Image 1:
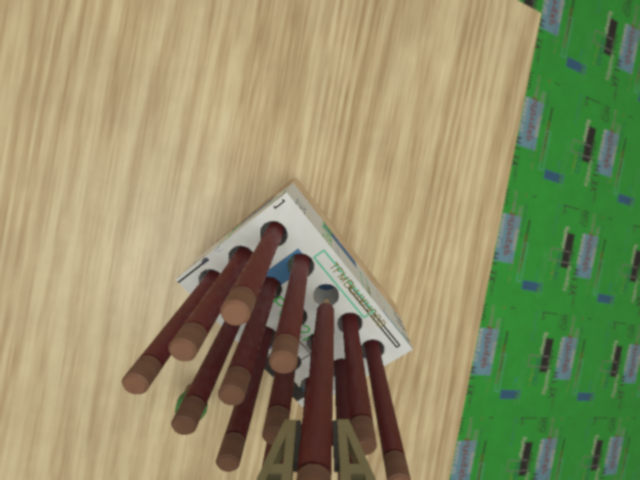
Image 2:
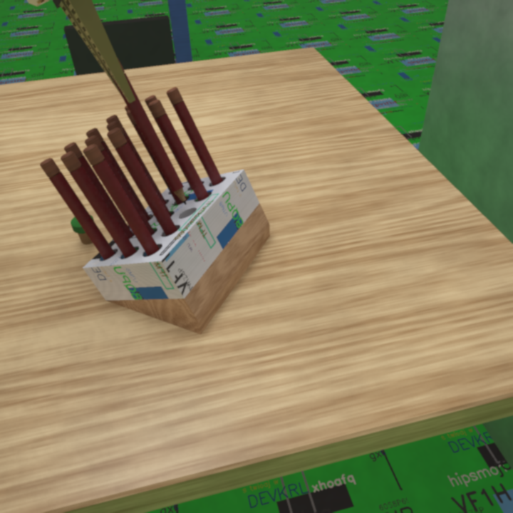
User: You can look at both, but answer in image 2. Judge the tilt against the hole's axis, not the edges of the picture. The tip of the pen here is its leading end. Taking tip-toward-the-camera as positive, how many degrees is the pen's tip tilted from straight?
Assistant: 2 degrees
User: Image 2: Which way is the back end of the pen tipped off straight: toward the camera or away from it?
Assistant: The back end is tipped away from the camera.
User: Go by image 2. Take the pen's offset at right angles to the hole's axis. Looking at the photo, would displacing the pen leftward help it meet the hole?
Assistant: Yes
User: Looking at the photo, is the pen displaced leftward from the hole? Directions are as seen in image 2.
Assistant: No
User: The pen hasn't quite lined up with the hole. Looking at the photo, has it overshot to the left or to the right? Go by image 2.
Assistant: It has overshot to the right.
